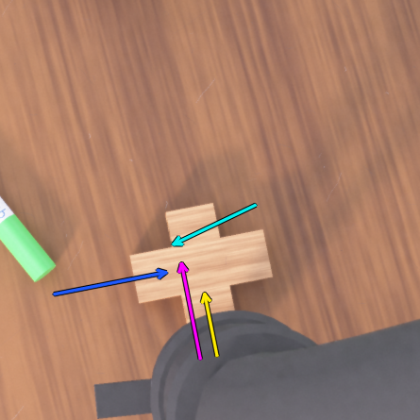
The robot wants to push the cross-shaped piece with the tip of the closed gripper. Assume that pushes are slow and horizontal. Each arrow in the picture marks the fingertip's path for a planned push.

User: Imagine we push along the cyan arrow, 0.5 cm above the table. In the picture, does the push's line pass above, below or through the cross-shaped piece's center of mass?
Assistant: Above it

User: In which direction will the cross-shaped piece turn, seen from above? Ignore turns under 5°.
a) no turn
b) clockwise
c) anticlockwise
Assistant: c
